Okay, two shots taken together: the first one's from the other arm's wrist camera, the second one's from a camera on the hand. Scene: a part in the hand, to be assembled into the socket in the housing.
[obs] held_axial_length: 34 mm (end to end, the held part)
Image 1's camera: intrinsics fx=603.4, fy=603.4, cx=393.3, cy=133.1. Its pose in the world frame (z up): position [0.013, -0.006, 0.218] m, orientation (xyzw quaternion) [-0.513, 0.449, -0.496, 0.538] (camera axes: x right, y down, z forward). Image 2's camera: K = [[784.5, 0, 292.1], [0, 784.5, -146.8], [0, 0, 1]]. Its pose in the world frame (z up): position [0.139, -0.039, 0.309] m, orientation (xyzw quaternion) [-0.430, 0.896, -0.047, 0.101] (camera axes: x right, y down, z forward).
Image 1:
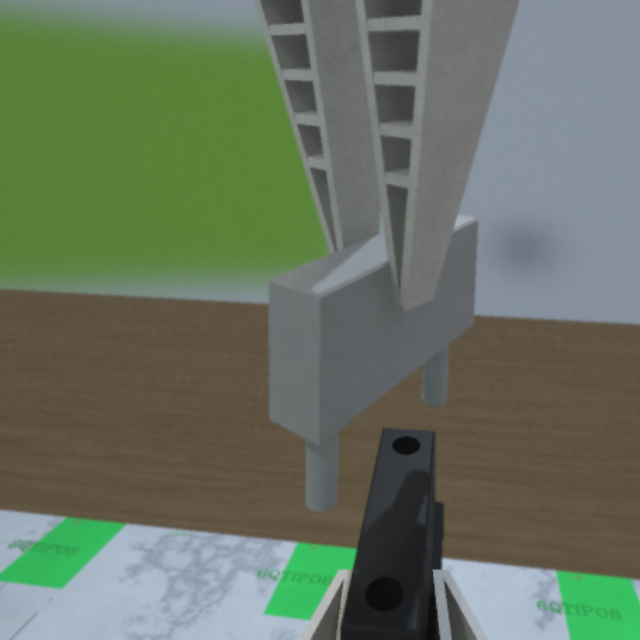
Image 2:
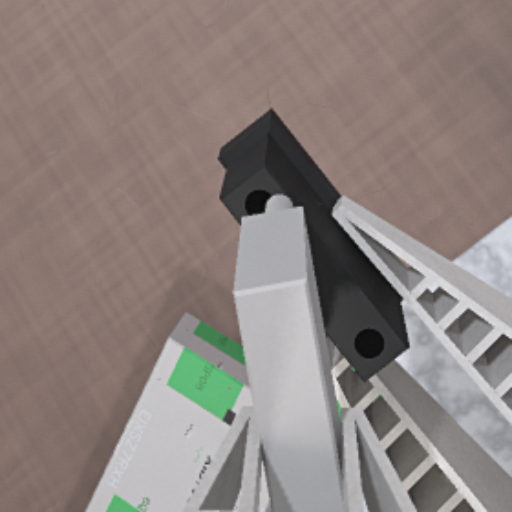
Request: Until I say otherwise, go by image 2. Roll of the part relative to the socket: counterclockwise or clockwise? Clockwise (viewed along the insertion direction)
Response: clockwise
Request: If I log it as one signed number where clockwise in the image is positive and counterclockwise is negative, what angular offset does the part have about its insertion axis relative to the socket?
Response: 28°
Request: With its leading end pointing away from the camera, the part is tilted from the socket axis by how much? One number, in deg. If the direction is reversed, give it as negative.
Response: 1
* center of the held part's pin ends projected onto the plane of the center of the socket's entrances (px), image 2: (296, 270)
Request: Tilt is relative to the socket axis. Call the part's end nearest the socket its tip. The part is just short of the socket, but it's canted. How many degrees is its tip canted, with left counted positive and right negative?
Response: +2°
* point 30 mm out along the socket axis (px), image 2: (316, 398)
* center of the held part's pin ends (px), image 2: (295, 299)
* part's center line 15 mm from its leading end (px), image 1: (387, 358)
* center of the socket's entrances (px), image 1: (397, 507)
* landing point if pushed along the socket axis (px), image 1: (386, 495)
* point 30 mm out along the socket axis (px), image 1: (393, 328)
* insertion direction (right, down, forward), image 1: [0.02, 0.99, 0.15]
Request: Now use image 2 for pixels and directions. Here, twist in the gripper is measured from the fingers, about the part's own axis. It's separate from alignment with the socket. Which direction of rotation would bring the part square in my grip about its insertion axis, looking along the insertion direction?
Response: Clockwise
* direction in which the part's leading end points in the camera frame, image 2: [-0.01, 0.01, 1.00]
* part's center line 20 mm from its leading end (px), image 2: (298, 383)
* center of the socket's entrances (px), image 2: (314, 274)
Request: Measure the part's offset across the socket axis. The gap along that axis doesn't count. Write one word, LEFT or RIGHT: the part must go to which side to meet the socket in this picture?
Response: RIGHT
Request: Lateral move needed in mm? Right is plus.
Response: 3.1 mm
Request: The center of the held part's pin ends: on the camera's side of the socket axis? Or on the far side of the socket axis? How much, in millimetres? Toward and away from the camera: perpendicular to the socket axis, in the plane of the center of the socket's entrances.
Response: 0.6 mm to the camera's side
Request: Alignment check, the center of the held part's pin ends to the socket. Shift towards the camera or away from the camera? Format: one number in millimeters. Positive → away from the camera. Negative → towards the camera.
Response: 0.6
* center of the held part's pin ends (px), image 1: (385, 446)
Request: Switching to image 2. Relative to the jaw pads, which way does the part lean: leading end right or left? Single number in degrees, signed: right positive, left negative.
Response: -2
